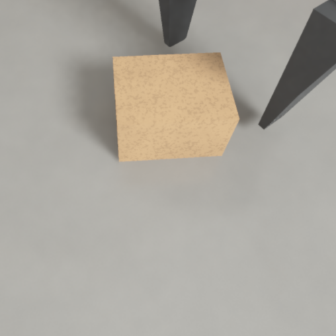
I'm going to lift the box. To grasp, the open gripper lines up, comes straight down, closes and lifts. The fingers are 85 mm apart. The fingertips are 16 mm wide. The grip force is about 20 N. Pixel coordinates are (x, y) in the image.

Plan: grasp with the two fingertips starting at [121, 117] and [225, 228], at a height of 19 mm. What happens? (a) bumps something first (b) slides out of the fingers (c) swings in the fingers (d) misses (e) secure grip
a
